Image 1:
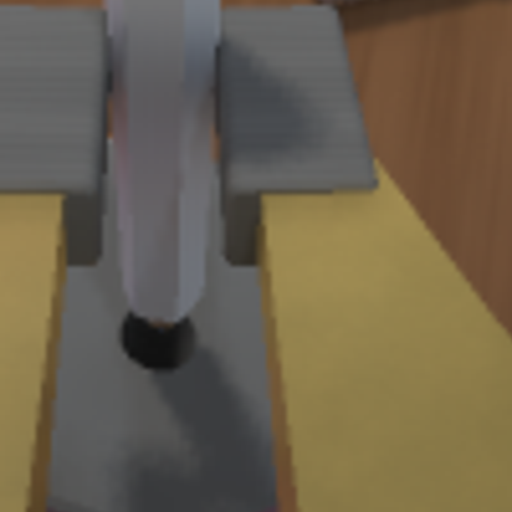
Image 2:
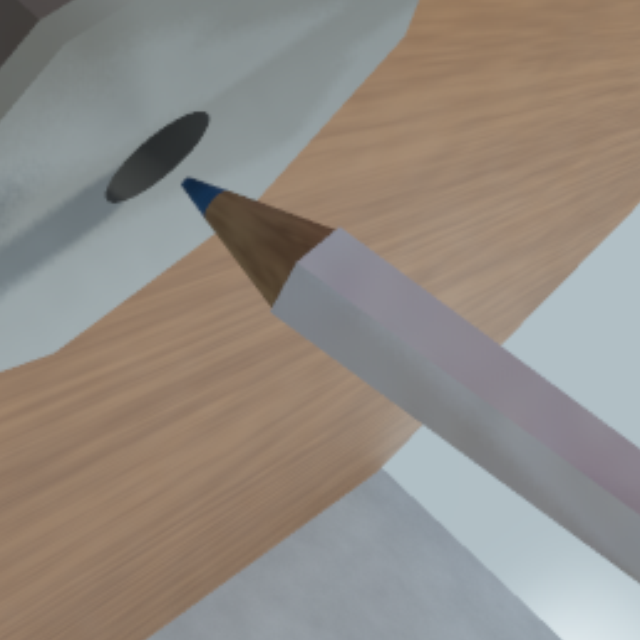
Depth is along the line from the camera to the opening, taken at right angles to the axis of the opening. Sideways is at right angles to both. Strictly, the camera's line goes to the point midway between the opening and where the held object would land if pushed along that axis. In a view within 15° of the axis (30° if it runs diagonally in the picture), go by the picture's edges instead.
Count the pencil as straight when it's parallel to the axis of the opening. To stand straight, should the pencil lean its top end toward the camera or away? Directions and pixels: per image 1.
away
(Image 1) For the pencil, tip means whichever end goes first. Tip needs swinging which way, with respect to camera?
Toward the camera.
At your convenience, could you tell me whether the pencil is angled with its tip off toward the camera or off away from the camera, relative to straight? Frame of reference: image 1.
Away
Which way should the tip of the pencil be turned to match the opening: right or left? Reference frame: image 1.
Left
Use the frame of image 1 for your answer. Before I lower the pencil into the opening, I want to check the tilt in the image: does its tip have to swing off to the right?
No
